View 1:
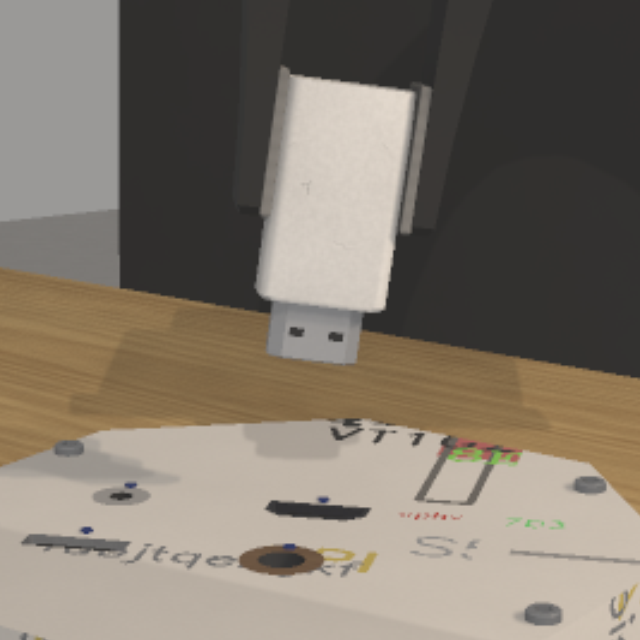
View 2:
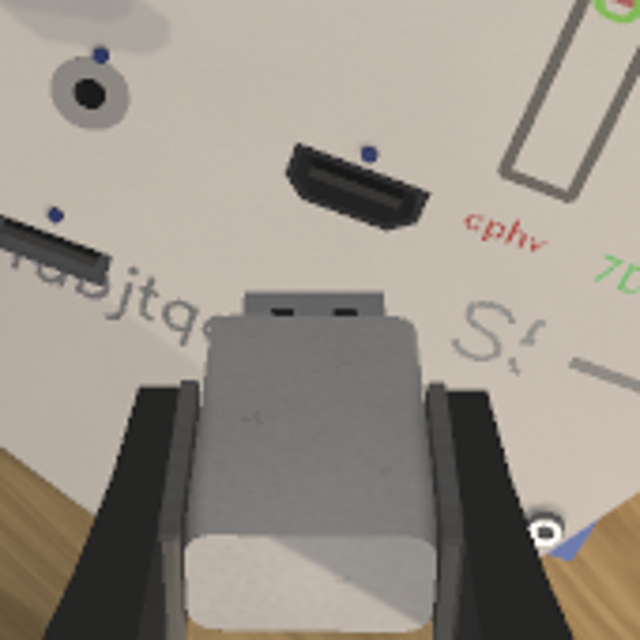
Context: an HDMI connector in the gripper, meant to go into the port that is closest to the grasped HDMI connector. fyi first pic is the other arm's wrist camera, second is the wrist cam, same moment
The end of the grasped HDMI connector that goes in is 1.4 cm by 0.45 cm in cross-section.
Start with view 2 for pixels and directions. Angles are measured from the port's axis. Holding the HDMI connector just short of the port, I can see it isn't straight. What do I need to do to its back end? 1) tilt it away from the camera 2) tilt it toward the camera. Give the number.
1
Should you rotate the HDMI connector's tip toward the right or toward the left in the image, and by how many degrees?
Toward the right, 7°
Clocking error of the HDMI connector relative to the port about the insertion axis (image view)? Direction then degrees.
CCW 19 deg
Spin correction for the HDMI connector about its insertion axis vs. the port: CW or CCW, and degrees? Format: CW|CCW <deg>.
CW 19
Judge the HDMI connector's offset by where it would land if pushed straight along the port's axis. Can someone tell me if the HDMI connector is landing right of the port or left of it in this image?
It's landing left of it.
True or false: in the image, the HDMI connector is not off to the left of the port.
False
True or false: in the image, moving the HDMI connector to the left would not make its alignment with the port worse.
False
